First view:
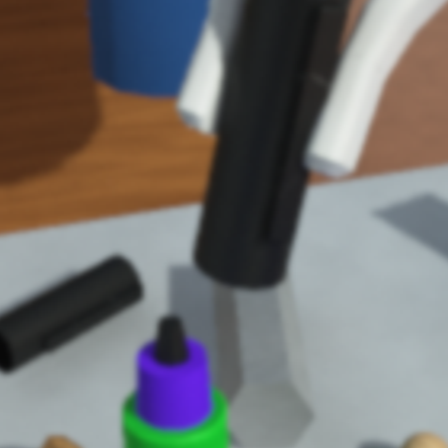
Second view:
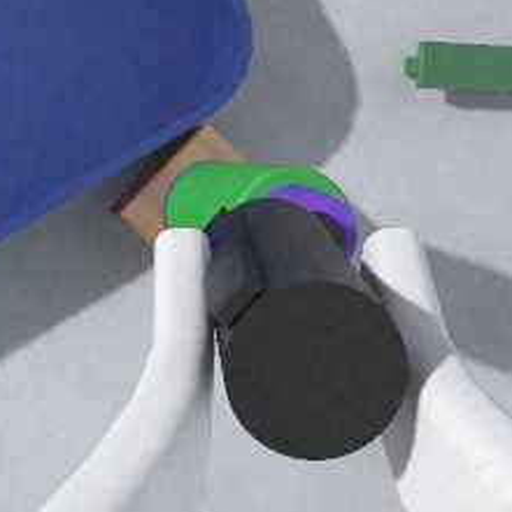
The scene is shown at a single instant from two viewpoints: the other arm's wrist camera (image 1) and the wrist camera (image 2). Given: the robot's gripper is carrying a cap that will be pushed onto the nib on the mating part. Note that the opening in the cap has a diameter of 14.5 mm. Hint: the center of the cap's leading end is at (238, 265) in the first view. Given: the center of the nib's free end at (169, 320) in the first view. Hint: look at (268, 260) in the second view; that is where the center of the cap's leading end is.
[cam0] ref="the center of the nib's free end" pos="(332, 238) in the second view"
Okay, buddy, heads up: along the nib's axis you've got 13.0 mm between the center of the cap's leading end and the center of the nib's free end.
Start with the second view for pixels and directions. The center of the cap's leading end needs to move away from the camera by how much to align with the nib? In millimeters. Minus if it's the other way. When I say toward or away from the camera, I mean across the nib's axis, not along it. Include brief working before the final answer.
The second view: leading end at (268, 260), nib at (332, 238)
The first view: leading end at (238, 265), nib at (169, 320)
Let g be the gap along the axis, d the offset away from the second view's camera, and s the offset downward in the second view
s ≈ 5.0 mm
In the second view it looks -7.2 mm out along the axis: 0.32 g + 0.95 d - 0.04 s = -7.2
In the first view it looks 8.7 mm out along the axis: 0.84 g + 0.36 d + 0.4 s = 8.7
Solving: g = 13.0 mm, d = -11.8 mm
So: 11.8
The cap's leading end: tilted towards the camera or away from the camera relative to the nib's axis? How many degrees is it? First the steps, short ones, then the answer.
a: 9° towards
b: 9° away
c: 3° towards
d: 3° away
Leading end at (268, 260)
50 mm back along its center line: (314, 366)
If it were straight, that would be at (418, 309)
The difference has a component of 81.4 px towards the camera
At about 10.54 px/mm, that's 81.4 / 10.54 = 7.7 mm
Its back end leans asin(7.7 / 50) = 9° that way, so its leading end points away from the camera
So: b
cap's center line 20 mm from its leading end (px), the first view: (262, 159)
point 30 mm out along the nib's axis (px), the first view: (162, 167)
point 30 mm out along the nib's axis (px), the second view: (413, 257)
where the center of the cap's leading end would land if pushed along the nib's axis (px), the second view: (242, 252)
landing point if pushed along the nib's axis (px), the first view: (240, 330)
